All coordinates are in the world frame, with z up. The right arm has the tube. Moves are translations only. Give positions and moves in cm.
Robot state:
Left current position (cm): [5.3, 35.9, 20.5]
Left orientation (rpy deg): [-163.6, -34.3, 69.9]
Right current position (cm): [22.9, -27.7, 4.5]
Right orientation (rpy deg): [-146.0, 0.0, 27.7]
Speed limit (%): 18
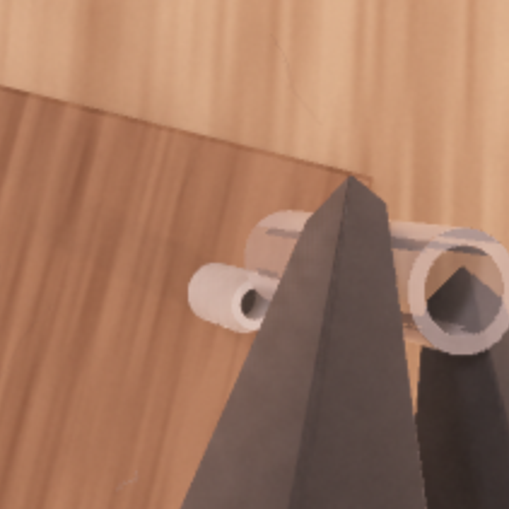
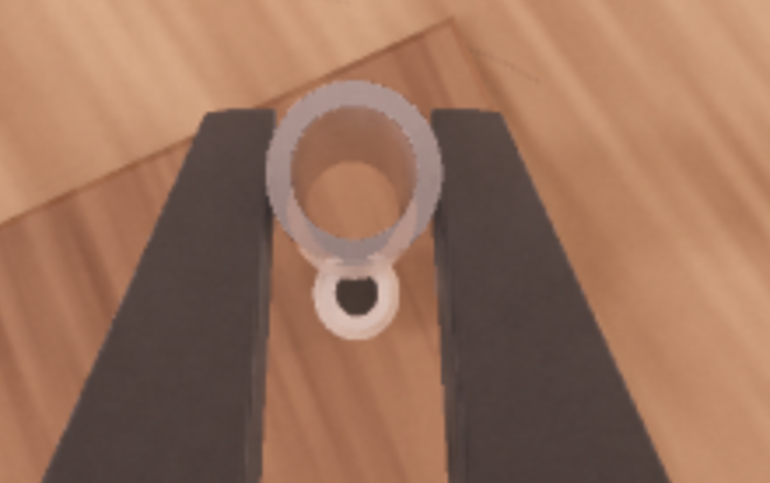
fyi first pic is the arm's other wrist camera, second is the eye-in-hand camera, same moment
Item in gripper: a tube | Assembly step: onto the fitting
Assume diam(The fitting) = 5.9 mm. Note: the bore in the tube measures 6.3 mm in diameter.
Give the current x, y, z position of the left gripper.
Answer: [5.3, 35.9, 20.5]
